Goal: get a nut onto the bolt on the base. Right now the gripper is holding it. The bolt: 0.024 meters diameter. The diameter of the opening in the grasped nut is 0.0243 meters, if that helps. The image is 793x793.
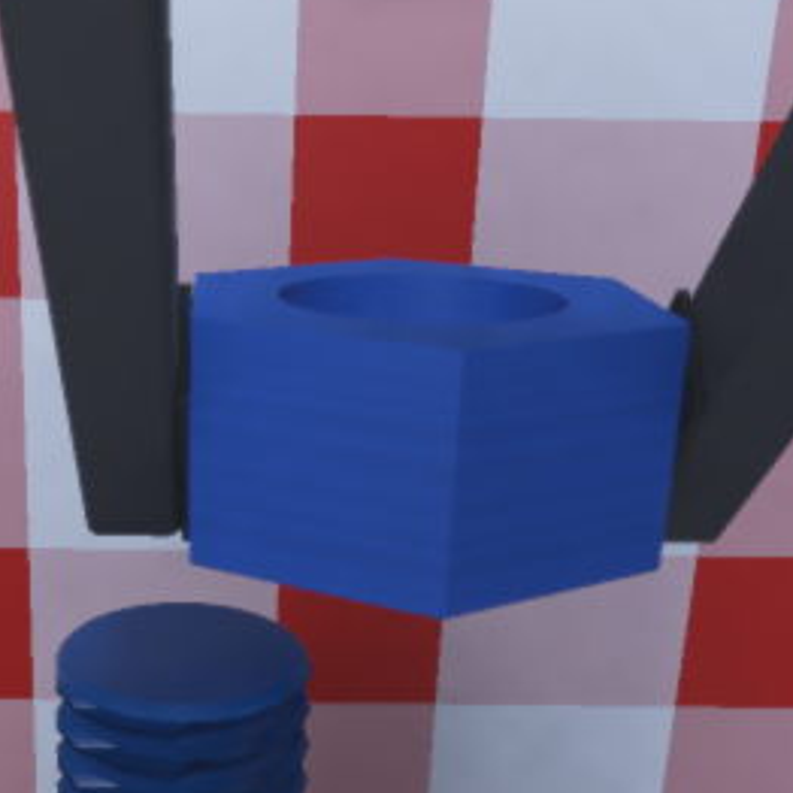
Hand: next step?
Shift the nut 19.7 mm left and 3.0 mm toward the camera. Then push it straight on.
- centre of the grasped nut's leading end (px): (407, 524)
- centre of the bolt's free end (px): (183, 649)
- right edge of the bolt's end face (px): (302, 654)
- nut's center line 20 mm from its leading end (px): (420, 301)
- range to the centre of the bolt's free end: 12.8 cm
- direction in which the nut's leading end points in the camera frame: [-0.01, 0.94, 0.33]
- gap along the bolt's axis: 11.8 mm
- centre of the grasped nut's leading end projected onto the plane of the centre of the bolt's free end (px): (398, 645)
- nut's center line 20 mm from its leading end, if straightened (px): (423, 301)
